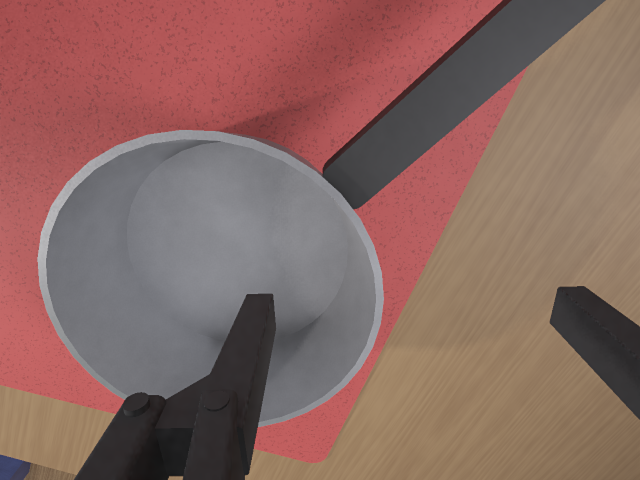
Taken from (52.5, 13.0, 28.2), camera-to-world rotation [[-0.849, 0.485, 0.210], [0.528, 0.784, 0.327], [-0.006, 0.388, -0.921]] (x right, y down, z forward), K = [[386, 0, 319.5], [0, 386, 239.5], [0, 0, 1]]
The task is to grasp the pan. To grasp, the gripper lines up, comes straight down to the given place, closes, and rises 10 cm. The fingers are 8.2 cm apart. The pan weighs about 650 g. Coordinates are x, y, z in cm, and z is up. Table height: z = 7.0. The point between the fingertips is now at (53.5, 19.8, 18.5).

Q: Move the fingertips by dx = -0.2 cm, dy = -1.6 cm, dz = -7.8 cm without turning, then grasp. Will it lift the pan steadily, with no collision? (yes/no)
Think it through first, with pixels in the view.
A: Open fingertips: (278, 192) and (454, 187)
Their height above the table: 3.7 cm
Way in: clear.
The fingers overlap it by 2.4 cm from their tips.
Width at the pads: 1.4 cm
Once gripped, the pads press on it about 30° from head-on.
Weight: about 650 g
Center of mass: (241, 258), 6.8 cm horizontally from the middle of where it's gripped
That's more twist than the pads can resist.
Answer: no
